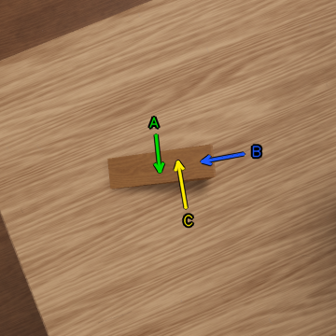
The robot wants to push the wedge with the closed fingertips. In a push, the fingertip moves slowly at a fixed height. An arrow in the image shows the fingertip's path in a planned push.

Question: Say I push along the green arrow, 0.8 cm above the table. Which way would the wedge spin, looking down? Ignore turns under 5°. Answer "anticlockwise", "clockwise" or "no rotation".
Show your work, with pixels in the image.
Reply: The push goes from [156, 135] to [159, 171].
In the image, it goes mostly down.
The center of mass is at [173, 166].
The push's line passes left of the center of mass.
Pushing down, left of the center of mass, turns it counterclockwise.
Answer: anticlockwise
